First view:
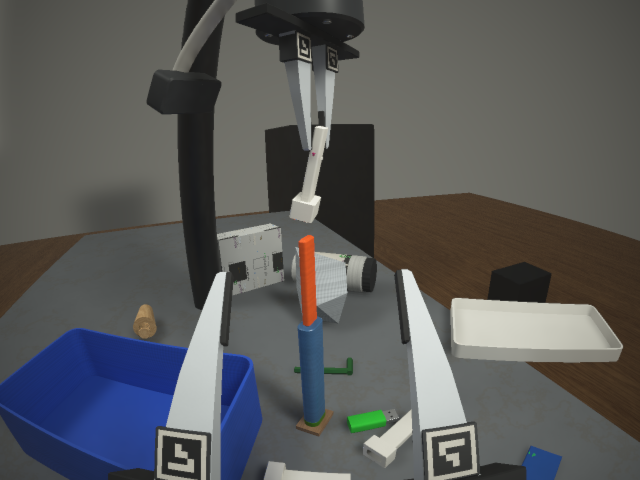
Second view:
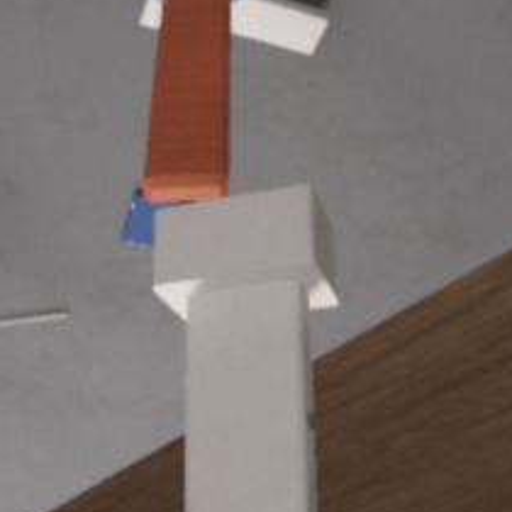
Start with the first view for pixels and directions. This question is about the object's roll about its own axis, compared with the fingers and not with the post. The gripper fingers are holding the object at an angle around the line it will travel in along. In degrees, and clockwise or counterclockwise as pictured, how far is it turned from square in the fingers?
17 degrees, counterclockwise

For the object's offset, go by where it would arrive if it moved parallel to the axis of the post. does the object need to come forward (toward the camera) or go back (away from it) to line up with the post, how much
forward, 11.5 mm

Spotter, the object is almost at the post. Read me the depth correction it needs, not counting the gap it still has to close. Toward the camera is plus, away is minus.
+11.5 mm

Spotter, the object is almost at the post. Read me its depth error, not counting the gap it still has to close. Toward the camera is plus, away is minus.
-11.5 mm

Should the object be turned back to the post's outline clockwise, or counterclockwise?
clockwise

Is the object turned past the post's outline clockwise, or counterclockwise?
counterclockwise

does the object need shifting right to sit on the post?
yes

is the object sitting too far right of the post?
no

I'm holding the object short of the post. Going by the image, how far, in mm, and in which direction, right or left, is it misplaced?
1.0 mm, left

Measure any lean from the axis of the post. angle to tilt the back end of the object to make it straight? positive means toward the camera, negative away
-7°

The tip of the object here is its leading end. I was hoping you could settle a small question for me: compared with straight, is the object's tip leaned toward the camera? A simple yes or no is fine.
No

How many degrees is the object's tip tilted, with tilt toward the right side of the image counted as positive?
-13°
